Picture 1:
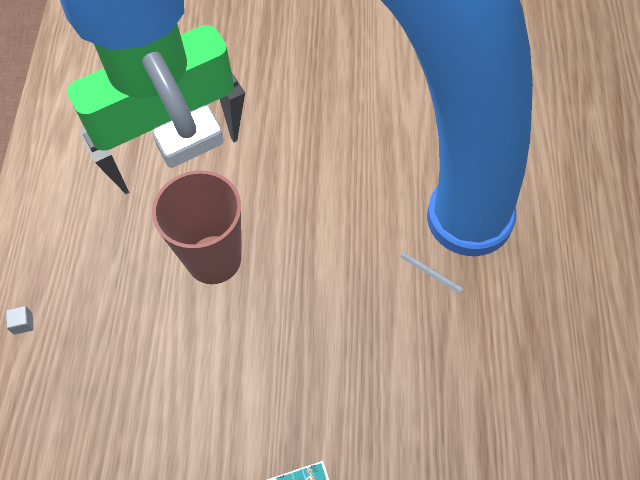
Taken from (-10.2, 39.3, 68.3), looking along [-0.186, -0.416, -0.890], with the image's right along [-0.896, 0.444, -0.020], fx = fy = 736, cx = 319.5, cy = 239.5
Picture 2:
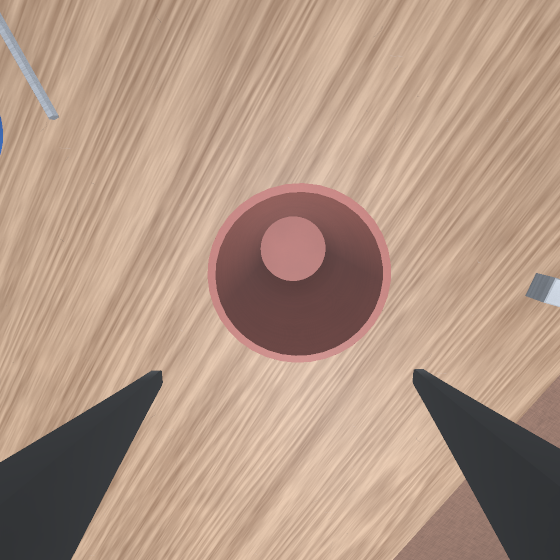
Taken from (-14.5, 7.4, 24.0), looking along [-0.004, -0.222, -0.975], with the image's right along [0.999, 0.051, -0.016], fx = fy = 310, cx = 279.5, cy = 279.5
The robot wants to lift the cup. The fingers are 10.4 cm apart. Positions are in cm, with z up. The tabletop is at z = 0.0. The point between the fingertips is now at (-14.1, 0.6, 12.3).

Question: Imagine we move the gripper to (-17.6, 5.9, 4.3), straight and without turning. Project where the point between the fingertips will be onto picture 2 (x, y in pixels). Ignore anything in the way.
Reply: (234, 230)

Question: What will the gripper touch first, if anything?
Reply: The cup
